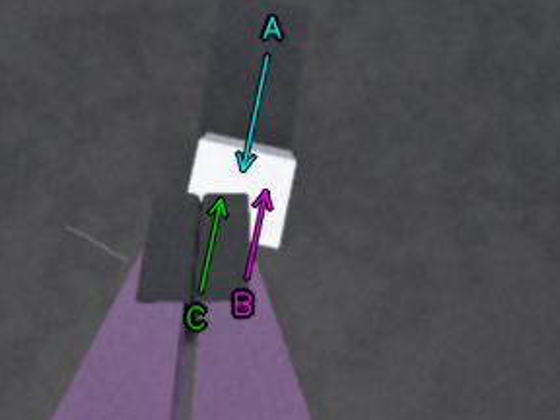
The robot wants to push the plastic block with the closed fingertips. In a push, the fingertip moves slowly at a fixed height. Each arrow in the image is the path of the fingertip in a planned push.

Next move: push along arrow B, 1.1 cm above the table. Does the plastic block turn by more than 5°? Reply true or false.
true
